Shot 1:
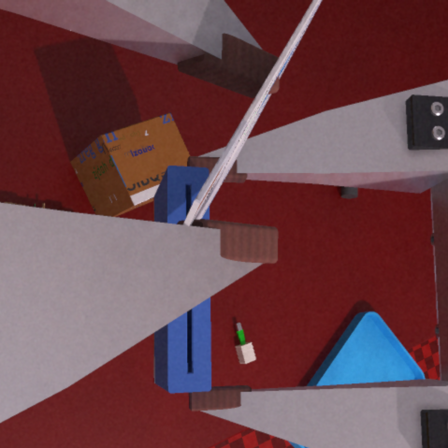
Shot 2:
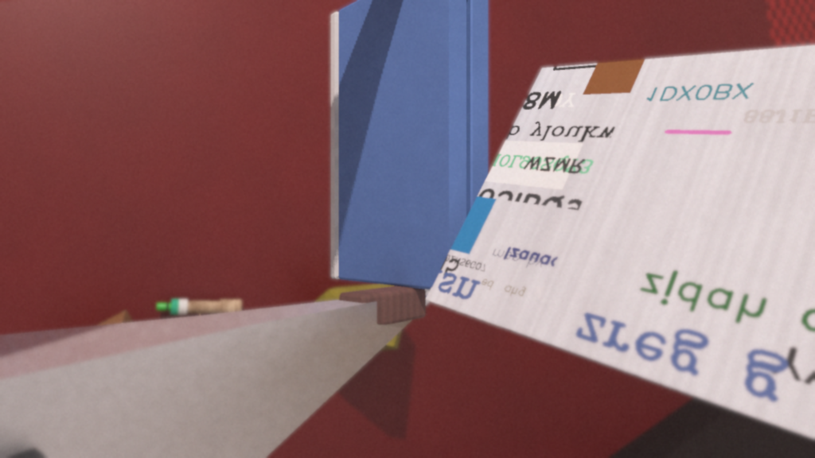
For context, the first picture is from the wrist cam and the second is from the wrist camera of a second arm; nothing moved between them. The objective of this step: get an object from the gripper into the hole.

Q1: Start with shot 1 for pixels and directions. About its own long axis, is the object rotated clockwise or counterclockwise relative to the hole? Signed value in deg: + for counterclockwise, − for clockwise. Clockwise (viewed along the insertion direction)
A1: -30
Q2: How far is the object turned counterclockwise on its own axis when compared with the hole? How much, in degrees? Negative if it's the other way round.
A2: -30
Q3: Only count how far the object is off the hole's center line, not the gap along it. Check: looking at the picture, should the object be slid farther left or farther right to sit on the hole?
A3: Farther right
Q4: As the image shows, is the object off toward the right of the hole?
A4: No
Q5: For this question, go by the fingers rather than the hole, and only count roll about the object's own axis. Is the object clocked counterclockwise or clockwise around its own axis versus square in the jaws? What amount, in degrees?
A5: Clockwise, 30°
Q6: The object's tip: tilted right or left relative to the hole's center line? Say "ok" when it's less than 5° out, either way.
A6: ok
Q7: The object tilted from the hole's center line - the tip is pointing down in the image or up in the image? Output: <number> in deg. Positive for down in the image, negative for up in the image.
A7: 9
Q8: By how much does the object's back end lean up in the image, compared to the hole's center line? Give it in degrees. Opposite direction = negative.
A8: 9
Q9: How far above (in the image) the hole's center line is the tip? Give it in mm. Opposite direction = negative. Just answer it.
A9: 10.3
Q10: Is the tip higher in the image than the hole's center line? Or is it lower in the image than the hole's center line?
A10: Higher
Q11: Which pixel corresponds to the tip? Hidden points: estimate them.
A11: (187,239)
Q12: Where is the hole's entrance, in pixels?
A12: (189,277)
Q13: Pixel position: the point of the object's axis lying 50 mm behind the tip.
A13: (227,163)
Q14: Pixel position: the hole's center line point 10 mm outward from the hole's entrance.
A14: (195,273)
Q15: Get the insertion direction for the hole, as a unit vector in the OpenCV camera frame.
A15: [-0.31, 0.11, 0.95]
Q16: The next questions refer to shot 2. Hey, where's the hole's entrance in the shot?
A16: (469,126)
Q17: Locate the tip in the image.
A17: (488,176)
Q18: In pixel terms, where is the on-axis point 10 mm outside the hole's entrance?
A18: (511,117)
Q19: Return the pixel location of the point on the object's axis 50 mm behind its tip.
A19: (805,208)
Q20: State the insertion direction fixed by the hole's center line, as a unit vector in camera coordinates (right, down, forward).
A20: [-0.70, 0.00, 0.71]
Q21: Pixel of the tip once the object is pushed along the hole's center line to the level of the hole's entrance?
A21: (472,178)
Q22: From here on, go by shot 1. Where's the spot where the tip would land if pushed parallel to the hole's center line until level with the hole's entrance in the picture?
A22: (185,241)
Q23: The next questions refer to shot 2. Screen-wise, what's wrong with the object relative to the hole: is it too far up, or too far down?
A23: It's too far down on the screen.
